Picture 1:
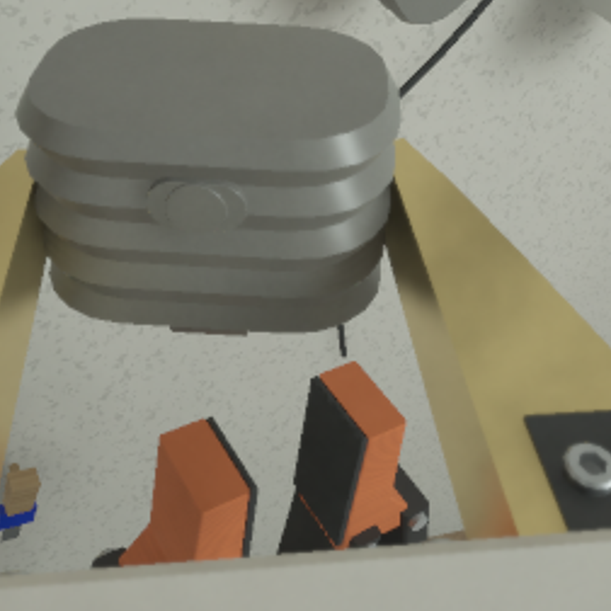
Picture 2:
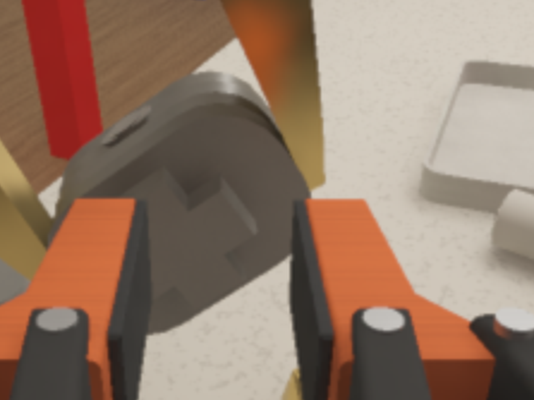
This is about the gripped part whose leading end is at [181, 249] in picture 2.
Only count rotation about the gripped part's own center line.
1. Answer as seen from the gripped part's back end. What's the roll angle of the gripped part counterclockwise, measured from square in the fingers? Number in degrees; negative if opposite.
-9
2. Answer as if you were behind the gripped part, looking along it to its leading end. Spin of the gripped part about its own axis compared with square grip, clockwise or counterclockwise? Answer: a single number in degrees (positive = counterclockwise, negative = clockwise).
-9
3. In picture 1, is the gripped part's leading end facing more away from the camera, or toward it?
Away
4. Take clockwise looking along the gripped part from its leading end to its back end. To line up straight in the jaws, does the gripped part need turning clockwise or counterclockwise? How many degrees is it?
Clockwise, 9°
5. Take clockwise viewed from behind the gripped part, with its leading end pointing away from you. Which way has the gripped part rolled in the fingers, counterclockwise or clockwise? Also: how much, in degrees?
Clockwise, 9°
